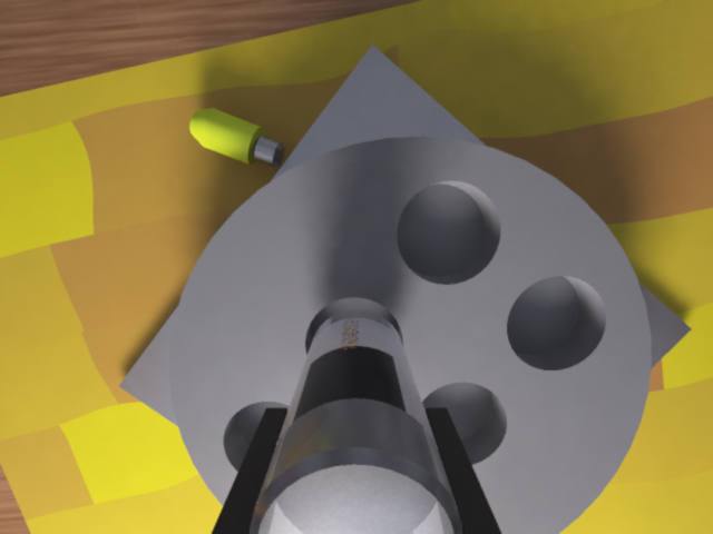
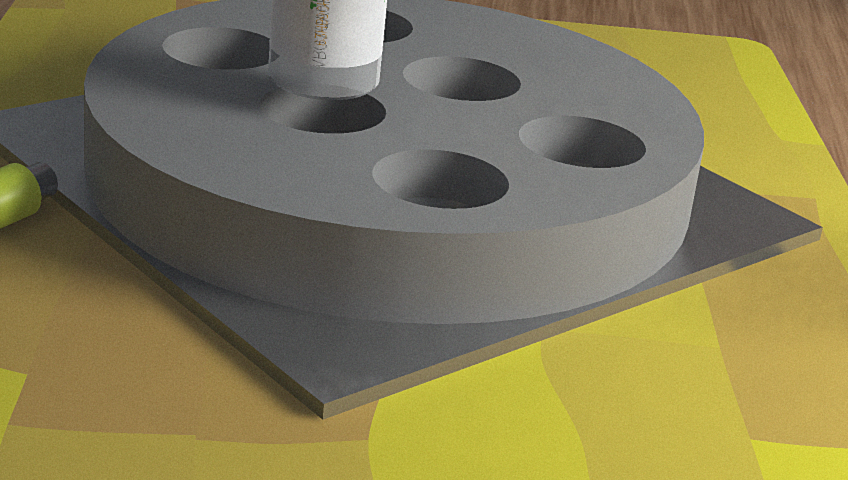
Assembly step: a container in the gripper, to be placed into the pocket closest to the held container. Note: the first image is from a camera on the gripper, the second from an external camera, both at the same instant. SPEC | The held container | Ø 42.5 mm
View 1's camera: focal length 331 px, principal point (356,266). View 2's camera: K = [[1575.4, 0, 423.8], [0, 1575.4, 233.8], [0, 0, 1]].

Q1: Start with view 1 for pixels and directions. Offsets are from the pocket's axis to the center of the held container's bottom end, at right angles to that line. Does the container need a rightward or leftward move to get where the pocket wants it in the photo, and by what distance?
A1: Leftward, 1.3 mm

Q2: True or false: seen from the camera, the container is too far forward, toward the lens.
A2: True
